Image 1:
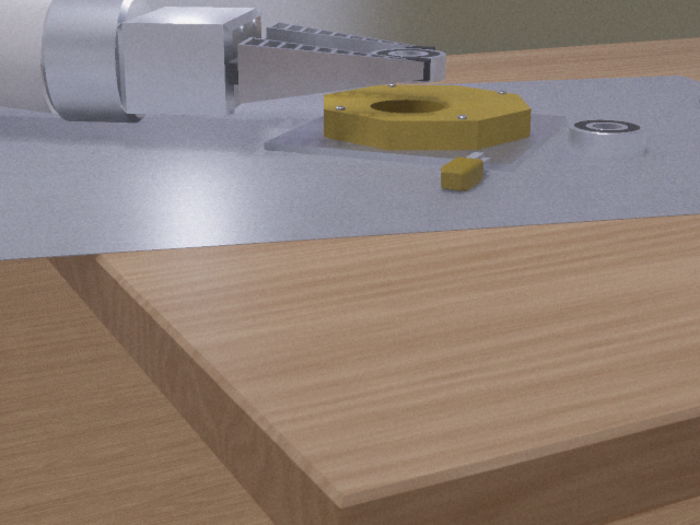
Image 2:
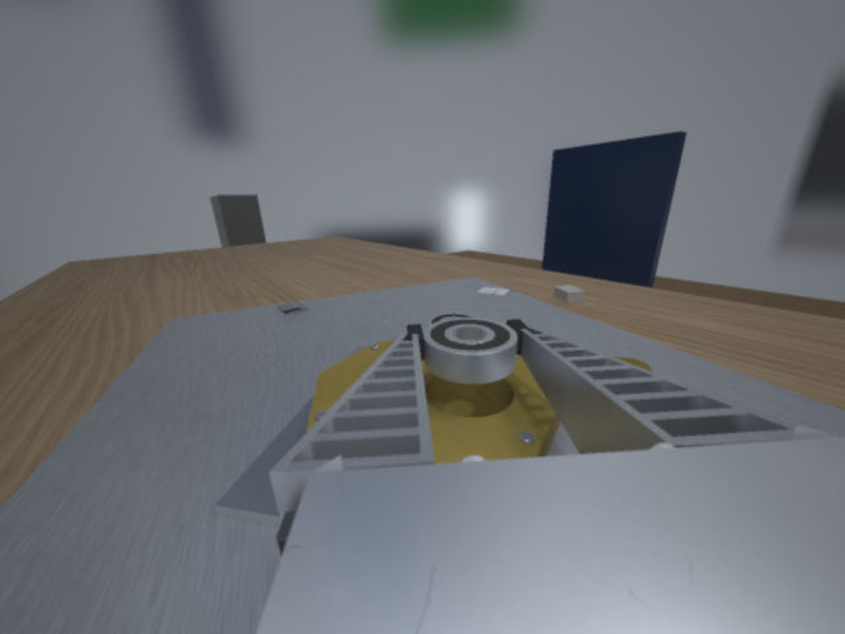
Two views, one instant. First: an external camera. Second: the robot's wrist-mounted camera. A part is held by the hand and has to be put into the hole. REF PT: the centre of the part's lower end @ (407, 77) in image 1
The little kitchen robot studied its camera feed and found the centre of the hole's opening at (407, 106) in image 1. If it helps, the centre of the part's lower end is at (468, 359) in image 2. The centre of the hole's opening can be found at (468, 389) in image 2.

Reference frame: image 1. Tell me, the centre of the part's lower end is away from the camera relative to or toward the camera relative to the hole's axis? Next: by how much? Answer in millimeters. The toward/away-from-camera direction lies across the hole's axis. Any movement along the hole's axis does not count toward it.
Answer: Away, 0.2 mm
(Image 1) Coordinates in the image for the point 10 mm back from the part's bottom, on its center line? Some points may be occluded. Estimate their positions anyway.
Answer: (408, 59)
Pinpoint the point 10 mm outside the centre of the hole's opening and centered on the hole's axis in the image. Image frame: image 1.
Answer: (407, 88)
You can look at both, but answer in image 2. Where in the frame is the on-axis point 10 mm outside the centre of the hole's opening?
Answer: (469, 371)
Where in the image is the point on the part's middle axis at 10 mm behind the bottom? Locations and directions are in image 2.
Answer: (469, 340)
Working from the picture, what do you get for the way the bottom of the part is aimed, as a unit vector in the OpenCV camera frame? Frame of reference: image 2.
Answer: [0.03, 0.94, 0.34]
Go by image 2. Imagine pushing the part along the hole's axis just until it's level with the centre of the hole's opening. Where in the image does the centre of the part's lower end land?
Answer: (468, 389)
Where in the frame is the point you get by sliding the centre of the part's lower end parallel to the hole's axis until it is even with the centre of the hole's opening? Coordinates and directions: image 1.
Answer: (407, 106)
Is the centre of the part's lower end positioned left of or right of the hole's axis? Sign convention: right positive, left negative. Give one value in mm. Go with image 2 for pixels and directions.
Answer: -0.1
